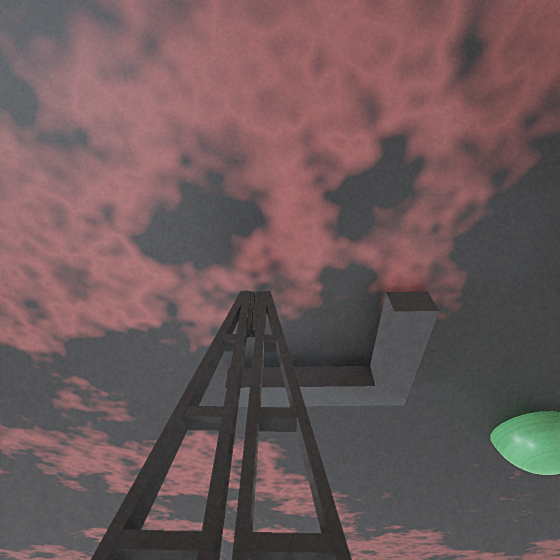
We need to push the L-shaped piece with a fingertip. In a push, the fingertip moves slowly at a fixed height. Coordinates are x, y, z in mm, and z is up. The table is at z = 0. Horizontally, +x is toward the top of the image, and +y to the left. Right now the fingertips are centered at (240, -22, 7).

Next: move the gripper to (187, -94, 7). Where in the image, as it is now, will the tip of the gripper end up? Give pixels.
(402, 376)

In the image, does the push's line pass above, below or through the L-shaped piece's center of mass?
Above it

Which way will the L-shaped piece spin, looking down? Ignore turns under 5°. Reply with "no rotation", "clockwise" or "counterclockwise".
clockwise

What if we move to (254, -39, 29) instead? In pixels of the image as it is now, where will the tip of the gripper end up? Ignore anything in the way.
(302, 304)
